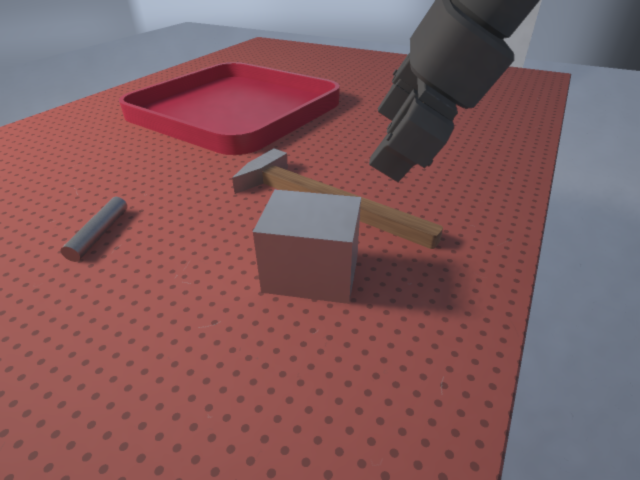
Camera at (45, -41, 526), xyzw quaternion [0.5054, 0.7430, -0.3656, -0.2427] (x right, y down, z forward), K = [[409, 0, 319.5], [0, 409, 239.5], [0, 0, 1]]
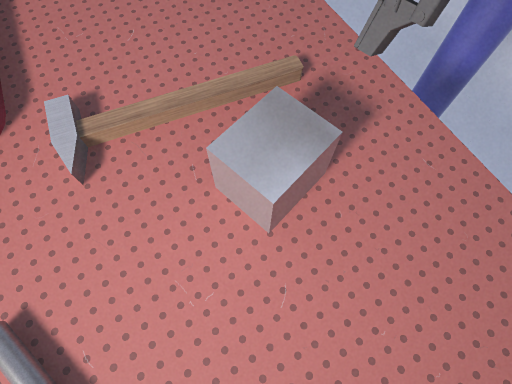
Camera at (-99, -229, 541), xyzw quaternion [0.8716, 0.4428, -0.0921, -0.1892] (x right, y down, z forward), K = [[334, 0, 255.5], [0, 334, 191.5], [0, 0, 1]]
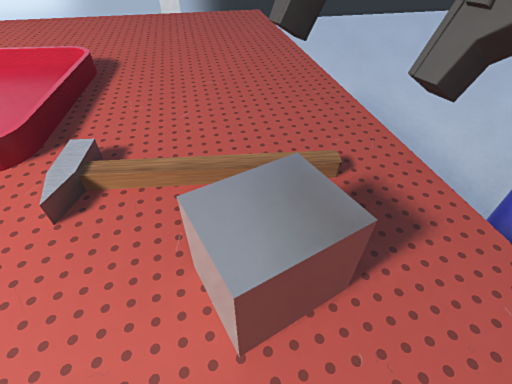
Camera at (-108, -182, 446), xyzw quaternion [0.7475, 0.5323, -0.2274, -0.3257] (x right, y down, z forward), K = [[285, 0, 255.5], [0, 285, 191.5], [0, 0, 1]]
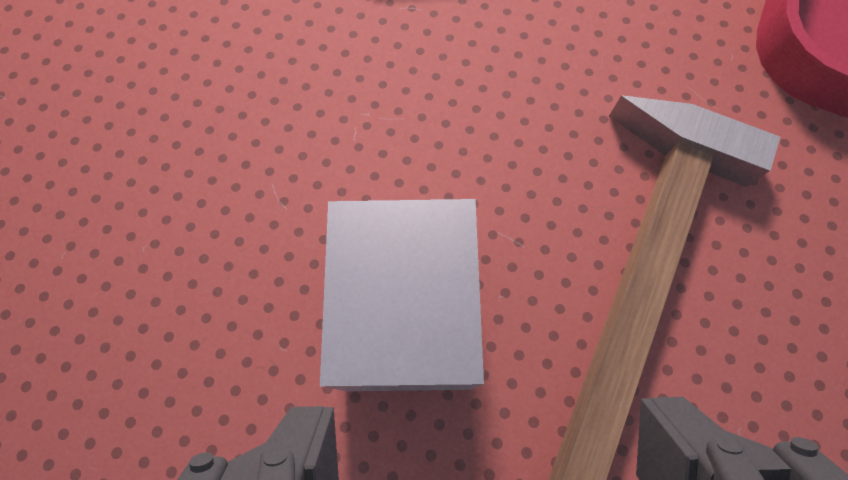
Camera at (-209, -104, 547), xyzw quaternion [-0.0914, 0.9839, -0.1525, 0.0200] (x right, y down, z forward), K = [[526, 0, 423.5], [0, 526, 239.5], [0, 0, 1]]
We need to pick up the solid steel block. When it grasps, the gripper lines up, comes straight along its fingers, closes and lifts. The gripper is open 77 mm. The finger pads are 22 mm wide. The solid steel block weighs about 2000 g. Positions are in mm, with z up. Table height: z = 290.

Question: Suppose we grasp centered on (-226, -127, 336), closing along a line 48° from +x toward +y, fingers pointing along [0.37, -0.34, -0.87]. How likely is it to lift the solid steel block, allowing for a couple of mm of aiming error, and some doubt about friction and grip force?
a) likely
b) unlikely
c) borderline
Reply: b
